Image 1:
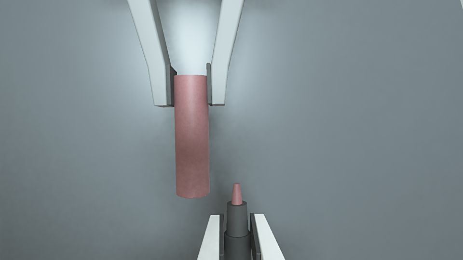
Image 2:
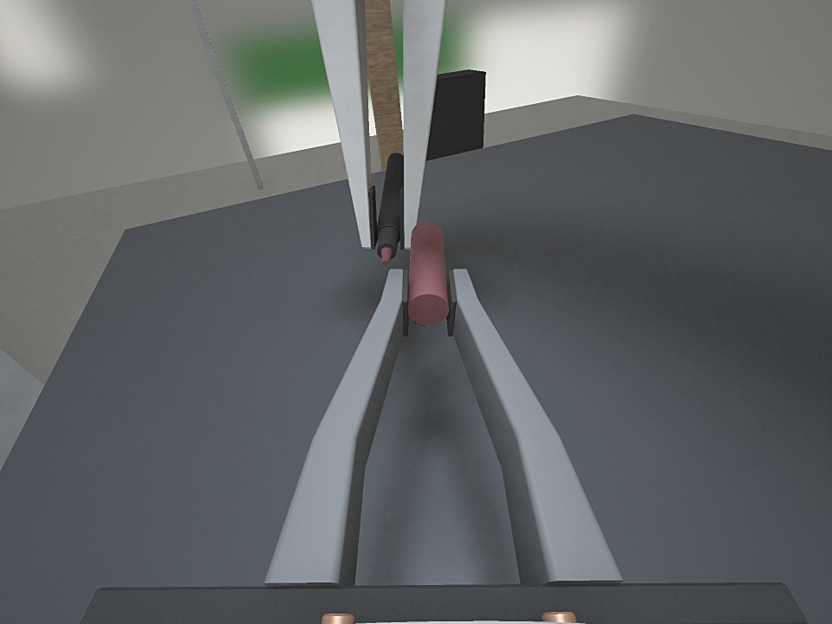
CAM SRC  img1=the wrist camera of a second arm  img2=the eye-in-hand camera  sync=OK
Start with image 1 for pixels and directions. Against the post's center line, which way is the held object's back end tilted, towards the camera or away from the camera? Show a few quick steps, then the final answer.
If it were straight, the held object would be seen about 74° from end-on
It's seen about 73° from end-on
Its back end leans 74 - 73 = 1° towards the camera, so its leading end points away from the camera
Answer: towards

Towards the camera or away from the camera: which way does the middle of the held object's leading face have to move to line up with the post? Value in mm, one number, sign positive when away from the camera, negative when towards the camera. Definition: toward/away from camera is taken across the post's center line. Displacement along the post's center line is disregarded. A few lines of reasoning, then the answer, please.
Image 1: leading end at [192, 193], post at [236, 183]
Image 2: leading end at [427, 235], post at [385, 263]
Let g be the gap along the axis, d the offset away from image 1's camera, and s the offset to the right in image 1
s ≈ -20.3 mm
In image 1 it looks -3.9 mm out along the axis: 0.97 g + 0.25 d + 0.02 s = -3.9
In image 2 it looks -14.9 mm out along the axis: 0.6 g + 0.79 d + 0.14 s = -14.9
Solving: g = 0.4 mm, d = -15.6 mm
Answer: 15.6
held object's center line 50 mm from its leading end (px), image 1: [191, 77]
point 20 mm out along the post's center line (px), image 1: [235, 143]
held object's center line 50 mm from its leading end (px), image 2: [428, 308]
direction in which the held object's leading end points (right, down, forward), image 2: [0.02, -0.68, 0.74]
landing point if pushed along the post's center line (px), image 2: [427, 235]
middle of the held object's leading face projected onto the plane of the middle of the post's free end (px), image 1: [193, 193]

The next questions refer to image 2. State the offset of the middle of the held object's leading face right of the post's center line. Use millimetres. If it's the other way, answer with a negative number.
19.0
